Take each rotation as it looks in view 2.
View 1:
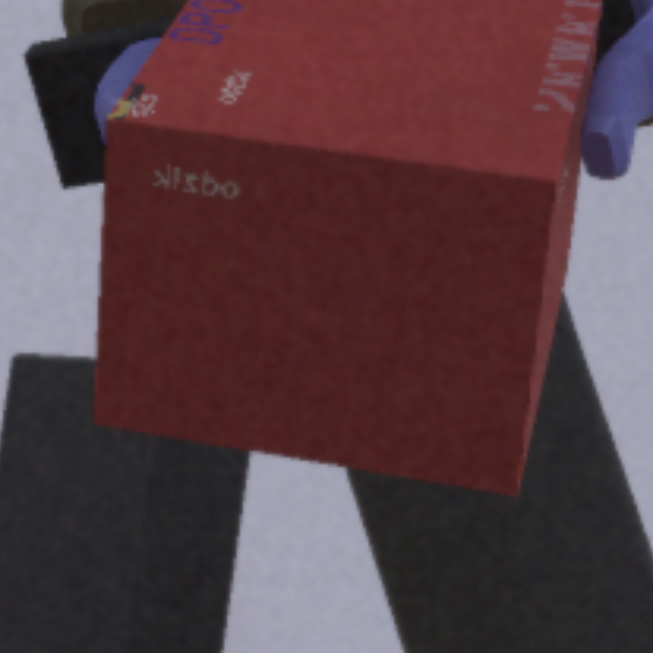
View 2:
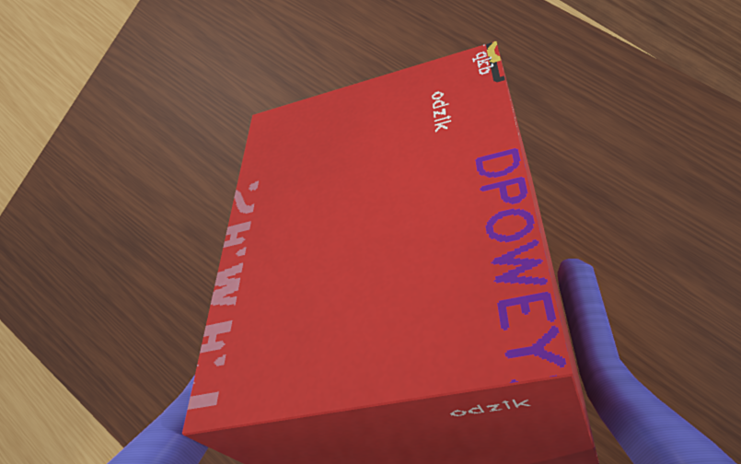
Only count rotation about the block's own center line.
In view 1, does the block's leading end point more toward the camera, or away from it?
toward

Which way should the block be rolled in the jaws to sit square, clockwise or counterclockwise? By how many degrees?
18° clockwise
